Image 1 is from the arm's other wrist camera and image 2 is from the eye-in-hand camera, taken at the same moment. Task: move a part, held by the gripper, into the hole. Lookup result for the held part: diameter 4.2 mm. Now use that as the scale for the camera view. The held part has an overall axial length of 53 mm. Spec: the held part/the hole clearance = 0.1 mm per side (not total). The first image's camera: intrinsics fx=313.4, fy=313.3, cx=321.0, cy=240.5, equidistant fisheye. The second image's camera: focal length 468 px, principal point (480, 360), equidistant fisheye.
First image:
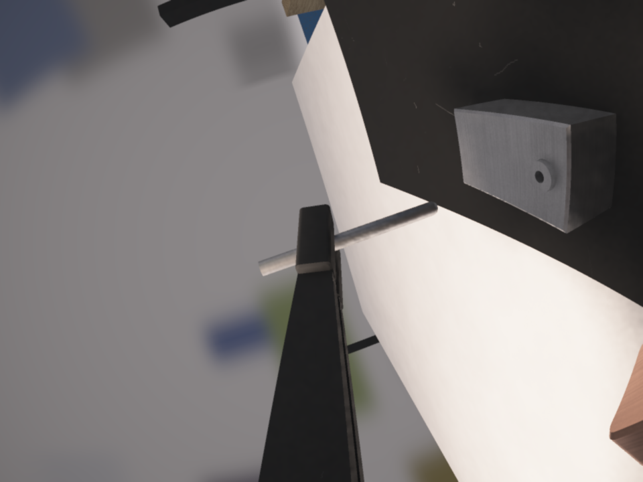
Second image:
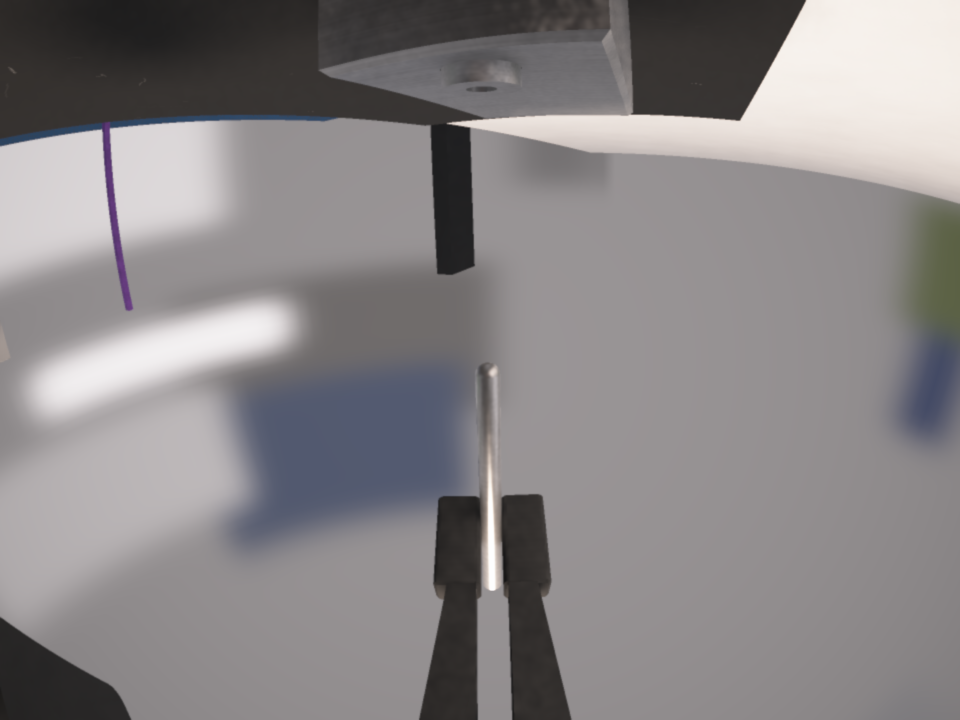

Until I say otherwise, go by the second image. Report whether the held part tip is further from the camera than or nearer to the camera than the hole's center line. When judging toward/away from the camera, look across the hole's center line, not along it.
Further
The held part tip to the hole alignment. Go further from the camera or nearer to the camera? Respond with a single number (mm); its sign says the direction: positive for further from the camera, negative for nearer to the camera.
-3.0
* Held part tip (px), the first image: (436, 206)
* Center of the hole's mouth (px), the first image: (539, 176)
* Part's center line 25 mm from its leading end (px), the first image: (358, 234)
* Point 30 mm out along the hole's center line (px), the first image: (475, 201)
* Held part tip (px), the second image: (487, 363)
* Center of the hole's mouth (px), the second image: (481, 89)
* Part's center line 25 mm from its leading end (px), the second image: (490, 486)
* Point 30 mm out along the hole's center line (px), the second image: (487, 294)
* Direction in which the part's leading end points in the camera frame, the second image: [-0.03, -0.93, -0.38]
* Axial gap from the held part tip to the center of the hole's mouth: 42.2 mm
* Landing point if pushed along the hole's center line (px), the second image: (479, 93)
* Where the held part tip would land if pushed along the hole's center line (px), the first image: (533, 171)
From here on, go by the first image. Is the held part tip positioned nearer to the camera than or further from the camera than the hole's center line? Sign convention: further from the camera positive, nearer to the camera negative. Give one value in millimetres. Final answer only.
1.8
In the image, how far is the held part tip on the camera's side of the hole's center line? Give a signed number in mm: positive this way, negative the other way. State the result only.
-1.8
